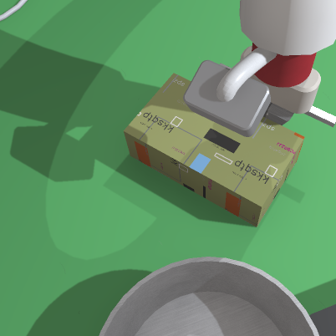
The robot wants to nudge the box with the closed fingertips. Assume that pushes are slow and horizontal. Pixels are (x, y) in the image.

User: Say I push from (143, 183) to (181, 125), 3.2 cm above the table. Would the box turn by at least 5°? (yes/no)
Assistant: yes
